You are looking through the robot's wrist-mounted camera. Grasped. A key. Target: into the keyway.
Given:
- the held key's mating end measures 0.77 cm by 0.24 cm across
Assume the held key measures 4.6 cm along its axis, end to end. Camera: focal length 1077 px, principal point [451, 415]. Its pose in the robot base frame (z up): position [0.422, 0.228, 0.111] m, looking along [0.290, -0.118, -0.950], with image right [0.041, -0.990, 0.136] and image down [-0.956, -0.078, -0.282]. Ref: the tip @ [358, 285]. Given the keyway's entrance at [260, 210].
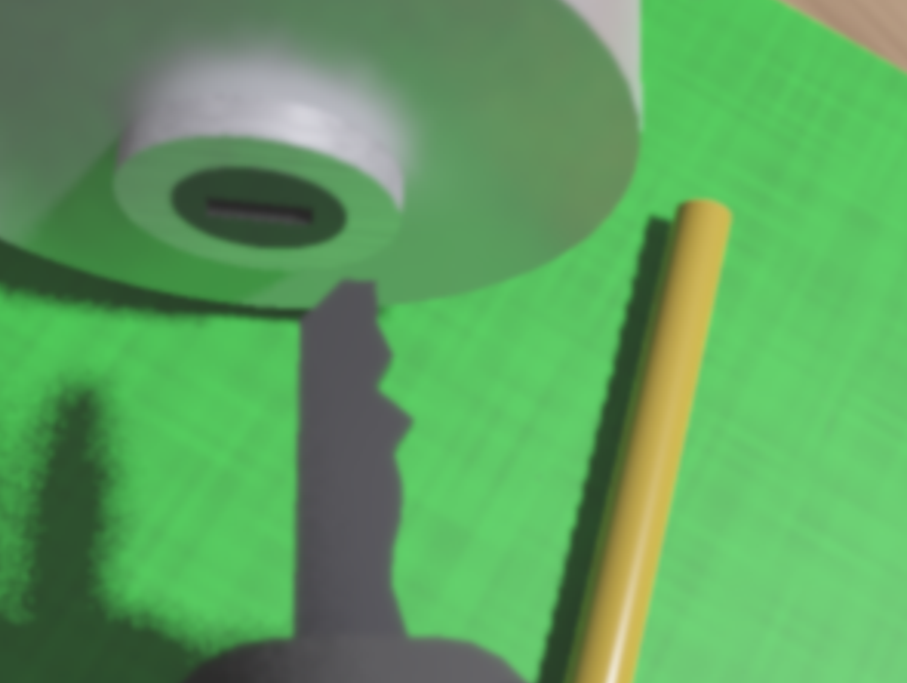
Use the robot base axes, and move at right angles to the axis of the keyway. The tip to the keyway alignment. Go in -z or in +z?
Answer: -z
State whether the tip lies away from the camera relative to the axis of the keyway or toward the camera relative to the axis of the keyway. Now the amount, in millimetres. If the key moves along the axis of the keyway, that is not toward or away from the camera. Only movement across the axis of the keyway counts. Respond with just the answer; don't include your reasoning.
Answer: toward, 11 mm
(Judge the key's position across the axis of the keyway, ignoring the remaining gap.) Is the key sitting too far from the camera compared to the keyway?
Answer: No
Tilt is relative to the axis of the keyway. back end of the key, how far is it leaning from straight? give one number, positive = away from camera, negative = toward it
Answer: +2.7°
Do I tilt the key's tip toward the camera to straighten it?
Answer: No.
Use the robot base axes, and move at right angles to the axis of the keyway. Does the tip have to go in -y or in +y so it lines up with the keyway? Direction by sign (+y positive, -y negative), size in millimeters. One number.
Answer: +8
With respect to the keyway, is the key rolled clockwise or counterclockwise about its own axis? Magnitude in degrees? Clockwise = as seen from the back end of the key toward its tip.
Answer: counterclockwise, 2.8°
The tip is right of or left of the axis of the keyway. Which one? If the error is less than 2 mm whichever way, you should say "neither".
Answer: right
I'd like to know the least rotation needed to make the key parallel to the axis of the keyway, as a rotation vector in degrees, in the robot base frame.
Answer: [0, 3, -3]
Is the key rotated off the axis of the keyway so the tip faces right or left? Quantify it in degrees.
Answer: left, 3.6°
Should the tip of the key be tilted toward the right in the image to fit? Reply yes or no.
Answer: yes
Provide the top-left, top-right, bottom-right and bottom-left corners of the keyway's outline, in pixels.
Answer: [205, 196], [313, 207], [312, 224], [208, 214]
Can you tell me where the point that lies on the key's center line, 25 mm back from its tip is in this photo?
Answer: [355, 675]
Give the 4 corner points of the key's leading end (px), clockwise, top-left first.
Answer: [341, 278], [376, 279], [375, 292], [341, 291]
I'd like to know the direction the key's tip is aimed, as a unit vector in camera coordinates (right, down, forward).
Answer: [-0.01, -0.97, 0.24]
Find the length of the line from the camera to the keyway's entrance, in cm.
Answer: 8.6 cm
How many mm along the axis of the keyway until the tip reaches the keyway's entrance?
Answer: 10 mm
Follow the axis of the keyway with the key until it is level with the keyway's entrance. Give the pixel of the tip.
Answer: [368, 147]
